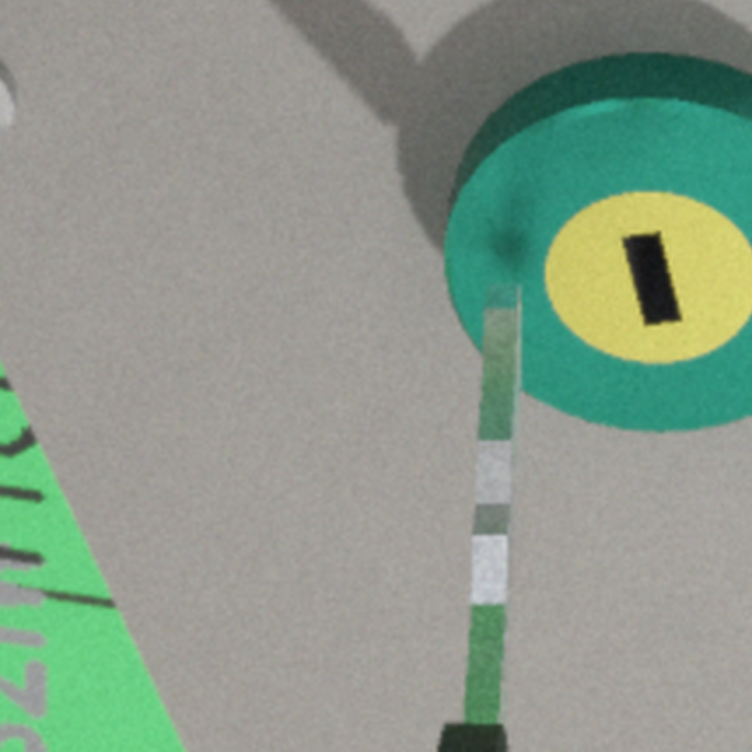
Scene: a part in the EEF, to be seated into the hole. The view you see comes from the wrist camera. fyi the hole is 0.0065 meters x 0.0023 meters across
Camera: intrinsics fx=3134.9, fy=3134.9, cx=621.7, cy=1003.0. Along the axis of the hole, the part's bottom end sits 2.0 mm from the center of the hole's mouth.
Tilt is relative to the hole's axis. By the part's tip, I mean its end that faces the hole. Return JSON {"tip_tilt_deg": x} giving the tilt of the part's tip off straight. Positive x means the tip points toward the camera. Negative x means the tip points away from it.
{"tip_tilt_deg": 12}
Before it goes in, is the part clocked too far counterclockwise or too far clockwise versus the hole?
clockwise
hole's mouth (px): (652, 278)
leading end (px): (504, 293)
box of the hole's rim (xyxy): [620, 230, 683, 326]
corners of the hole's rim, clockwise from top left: (620, 235), (660, 230), (683, 321), (644, 326)
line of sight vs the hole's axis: 39°
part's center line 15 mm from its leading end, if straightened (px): (480, 476)
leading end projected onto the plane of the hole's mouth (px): (507, 269)
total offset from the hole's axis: 0.0082 m
